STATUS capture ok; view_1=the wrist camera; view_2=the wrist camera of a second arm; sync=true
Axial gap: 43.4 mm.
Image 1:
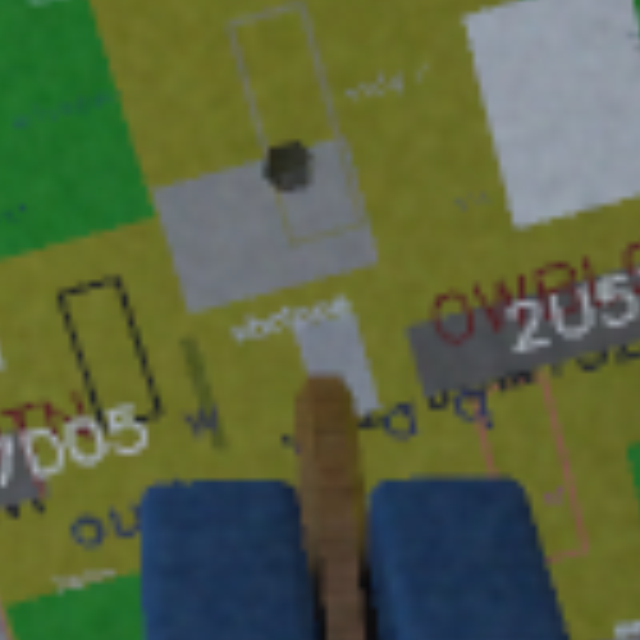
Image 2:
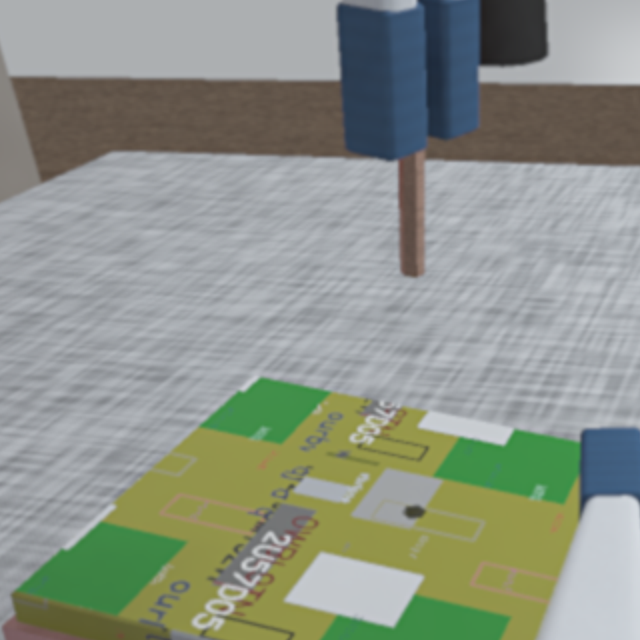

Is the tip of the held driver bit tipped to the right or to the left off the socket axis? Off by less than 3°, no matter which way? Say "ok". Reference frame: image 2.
ok

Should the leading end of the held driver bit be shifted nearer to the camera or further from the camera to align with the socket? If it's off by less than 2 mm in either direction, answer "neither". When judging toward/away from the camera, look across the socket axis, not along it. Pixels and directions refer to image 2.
neither

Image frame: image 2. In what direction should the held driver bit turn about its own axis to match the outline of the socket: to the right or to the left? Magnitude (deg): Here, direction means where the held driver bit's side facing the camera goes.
Hard to tell from this view: somewhere between 3.0° left and 28.0° right. I'd look again from closer, or from another side.

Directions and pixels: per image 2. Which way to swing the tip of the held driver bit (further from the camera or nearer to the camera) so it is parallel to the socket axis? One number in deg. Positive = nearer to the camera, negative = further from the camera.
-2.0
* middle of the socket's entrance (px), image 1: [289, 167]
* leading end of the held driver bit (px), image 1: [324, 397]
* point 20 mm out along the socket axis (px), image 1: [302, 260]
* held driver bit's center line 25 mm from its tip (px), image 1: [339, 599]
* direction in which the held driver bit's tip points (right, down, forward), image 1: [0.03, -0.47, 0.88]
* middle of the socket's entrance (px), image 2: [414, 511]
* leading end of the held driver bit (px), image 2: [412, 274]
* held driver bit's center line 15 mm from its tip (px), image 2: [411, 173]
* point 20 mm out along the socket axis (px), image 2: [414, 410]
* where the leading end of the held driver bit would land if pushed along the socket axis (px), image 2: [412, 512]
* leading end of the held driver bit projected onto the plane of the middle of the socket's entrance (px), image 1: [292, 168]

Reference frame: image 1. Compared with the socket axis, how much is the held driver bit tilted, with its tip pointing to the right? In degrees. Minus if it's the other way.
1.5
